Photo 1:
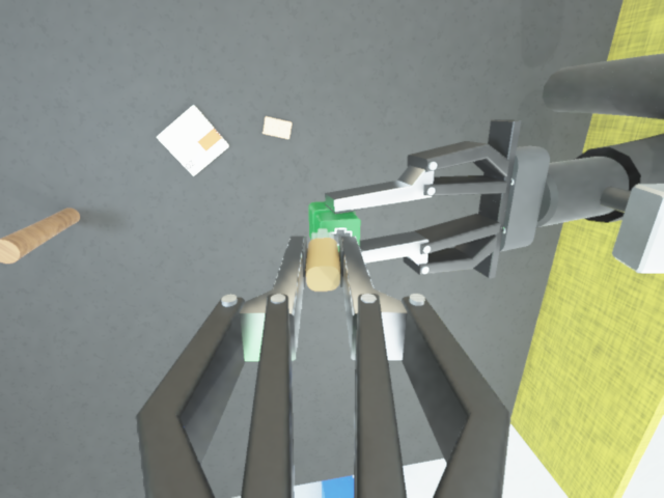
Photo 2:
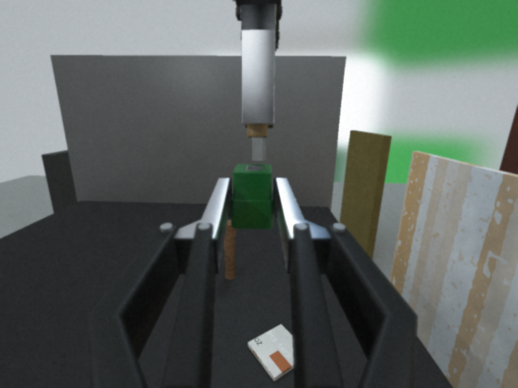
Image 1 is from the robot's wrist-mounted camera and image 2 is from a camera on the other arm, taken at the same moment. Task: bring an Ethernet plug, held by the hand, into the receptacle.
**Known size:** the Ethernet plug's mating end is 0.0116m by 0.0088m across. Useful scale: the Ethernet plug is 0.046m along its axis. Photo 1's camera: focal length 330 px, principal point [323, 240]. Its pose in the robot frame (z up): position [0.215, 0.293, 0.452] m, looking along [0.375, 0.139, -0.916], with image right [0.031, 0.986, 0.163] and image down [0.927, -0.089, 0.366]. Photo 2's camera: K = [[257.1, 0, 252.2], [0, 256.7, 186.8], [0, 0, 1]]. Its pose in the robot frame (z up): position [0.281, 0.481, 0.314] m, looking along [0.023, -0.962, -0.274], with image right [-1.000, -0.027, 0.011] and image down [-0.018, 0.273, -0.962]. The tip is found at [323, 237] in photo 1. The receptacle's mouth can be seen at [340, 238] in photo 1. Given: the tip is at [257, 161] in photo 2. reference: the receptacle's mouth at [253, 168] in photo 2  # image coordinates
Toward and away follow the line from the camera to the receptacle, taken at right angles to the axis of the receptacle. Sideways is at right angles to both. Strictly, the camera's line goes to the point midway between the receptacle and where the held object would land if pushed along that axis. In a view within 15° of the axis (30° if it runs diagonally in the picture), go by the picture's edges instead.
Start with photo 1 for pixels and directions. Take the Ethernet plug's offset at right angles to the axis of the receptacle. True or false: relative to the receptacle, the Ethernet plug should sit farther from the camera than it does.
True
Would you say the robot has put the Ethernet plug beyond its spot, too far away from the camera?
No
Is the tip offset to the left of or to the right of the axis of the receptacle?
left
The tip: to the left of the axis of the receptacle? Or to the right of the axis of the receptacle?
left
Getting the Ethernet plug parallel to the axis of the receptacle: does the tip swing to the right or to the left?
left
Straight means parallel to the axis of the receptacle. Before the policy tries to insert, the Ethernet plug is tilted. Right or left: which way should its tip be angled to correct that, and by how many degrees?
Left, 10 degrees
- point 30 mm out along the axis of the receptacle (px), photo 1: [355, 261]
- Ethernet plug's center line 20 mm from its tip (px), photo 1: [323, 253]
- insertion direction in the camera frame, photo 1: [-0.19, -0.37, 0.91]
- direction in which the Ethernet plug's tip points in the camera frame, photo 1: [0.00, -0.38, 0.92]
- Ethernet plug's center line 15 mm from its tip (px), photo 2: [257, 137]
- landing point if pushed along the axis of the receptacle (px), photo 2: [257, 164]
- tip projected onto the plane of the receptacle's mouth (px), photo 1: [322, 236]
